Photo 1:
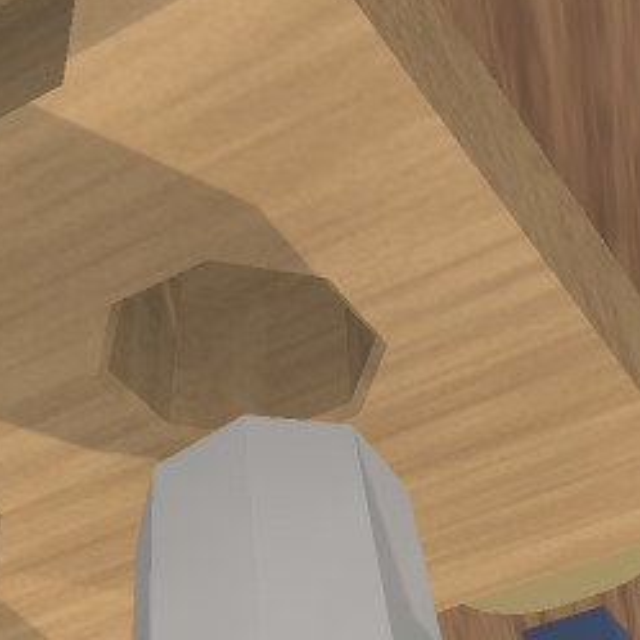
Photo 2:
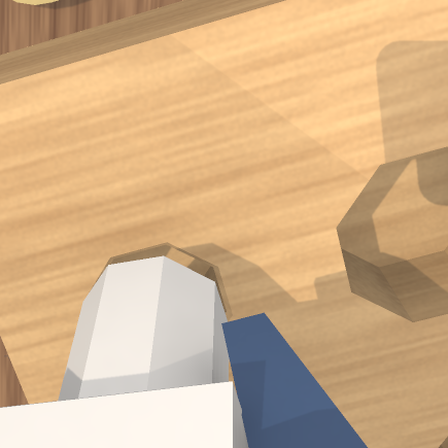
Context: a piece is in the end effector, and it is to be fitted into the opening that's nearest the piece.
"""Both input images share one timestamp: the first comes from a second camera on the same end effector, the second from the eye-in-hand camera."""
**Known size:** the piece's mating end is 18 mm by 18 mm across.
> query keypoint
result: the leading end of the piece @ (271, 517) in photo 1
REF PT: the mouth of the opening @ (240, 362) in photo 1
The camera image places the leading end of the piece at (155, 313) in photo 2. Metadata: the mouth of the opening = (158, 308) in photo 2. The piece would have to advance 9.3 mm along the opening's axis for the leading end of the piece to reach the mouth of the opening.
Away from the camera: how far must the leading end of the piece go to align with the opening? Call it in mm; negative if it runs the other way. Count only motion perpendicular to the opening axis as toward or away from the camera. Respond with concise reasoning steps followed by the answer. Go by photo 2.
Photo 2: tip at (155, 313), opening at (158, 308)
Photo 1: tip at (271, 517), opening at (240, 362)
Let g be the gap along the axis, d the offset away from photo 2's camera, and s the offset to the right in photo 2
s ≈ -0.4 mm
In photo 2 it looks 0.6 mm out along the axis: 0.57 g + 0.82 d = 0.6
In photo 1 it looks 10.4 mm out along the axis: 0.78 g - 0.57 d + 0.25 s = 10.4
Solving: g = 9.3 mm, d = -5.7 mm
=> 5.7
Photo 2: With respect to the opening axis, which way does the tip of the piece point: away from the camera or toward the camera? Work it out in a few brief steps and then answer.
If it were straight, the piece would be seen about 35° from end-on
It's seen about 43° from end-on
Its back end leans 43 - 35 = 8° away from the camera, so its tip points toward the camera
=> toward
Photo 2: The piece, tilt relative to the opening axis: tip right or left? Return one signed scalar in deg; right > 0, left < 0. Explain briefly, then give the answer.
Tip at (155, 313)
10 mm back along its center line: (147, 372)
If it were straight, that would be at (159, 363)
The difference has a component of 12.4 px left
At about 8.36 px/mm, that's 12.4 / 8.36 = 1.5 mm
Its back end leans asin(1.5 / 10) = 9° that way, so its tip points right
=> 9
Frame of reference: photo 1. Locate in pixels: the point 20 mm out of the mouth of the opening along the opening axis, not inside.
(228, 631)
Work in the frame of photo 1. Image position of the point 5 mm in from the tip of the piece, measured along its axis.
(277, 577)
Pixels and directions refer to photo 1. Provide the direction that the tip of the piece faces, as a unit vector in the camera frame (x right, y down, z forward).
[-0.11, -0.42, 0.90]
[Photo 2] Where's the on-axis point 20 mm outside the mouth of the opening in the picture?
(166, 406)
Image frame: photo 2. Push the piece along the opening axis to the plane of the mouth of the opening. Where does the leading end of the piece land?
(152, 275)
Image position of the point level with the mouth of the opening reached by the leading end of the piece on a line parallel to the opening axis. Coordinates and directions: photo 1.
(273, 405)
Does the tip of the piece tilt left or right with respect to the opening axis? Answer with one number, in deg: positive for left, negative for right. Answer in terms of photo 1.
5
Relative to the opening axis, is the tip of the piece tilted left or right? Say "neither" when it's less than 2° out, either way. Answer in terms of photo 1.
left
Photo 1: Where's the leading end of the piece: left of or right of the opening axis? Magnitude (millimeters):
2.6 mm right
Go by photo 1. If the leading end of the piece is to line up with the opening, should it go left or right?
left
